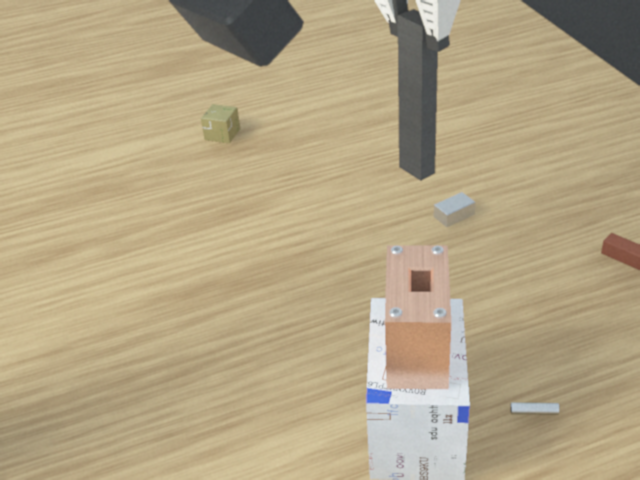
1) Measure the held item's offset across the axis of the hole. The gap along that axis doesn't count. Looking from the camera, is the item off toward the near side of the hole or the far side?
Far side
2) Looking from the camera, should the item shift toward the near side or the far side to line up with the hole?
Near side
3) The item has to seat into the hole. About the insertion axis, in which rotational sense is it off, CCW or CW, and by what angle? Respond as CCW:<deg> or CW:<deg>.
CCW:41.7
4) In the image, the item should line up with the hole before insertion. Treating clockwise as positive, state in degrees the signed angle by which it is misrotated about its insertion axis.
-41.7°
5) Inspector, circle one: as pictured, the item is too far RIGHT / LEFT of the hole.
Left
